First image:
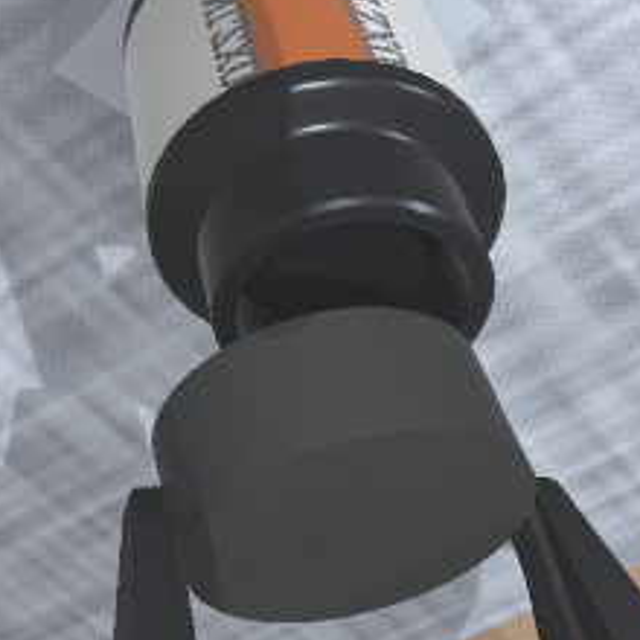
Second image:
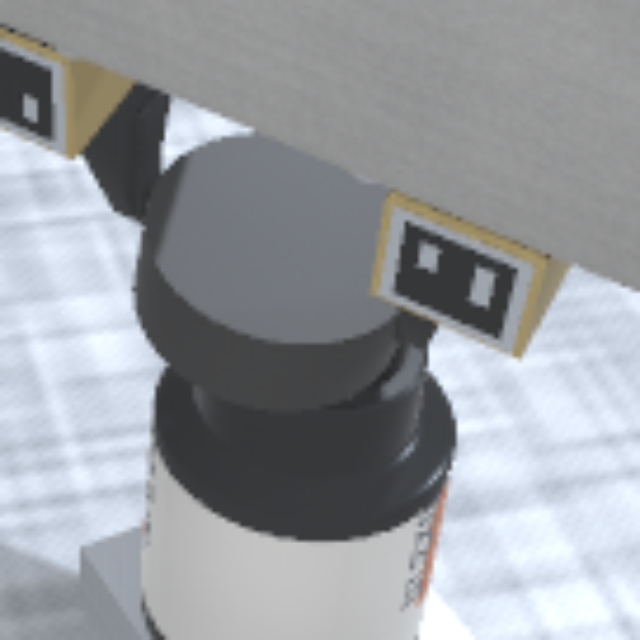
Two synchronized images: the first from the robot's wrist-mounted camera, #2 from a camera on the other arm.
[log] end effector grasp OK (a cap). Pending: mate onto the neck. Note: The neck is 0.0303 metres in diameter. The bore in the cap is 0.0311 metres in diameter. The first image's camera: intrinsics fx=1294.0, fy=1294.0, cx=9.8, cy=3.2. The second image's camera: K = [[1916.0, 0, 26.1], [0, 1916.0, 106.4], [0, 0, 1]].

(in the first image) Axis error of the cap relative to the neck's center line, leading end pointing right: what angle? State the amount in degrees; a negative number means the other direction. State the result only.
-5
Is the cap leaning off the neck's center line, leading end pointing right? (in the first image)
no
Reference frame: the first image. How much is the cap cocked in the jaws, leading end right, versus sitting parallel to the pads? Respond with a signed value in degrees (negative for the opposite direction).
-4
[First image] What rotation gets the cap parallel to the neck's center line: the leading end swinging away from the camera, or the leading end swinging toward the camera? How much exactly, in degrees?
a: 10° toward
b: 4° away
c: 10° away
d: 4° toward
c
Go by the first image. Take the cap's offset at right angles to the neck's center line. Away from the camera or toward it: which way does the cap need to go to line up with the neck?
toward
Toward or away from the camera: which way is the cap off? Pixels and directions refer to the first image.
Away from the camera
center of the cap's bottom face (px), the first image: (314, 411)
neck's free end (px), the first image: (353, 309)
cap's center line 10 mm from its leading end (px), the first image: (346, 499)
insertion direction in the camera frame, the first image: [0.00, -0.52, 0.85]
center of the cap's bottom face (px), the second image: (266, 302)
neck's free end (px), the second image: (314, 334)
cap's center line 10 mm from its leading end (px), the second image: (279, 252)
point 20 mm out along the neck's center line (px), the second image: (329, 215)
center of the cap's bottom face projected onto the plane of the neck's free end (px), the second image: (261, 350)
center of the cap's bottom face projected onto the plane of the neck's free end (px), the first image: (299, 351)
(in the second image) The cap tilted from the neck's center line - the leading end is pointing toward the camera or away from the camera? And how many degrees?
away, 10°
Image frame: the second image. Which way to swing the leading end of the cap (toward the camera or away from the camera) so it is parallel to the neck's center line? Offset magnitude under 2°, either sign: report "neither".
toward
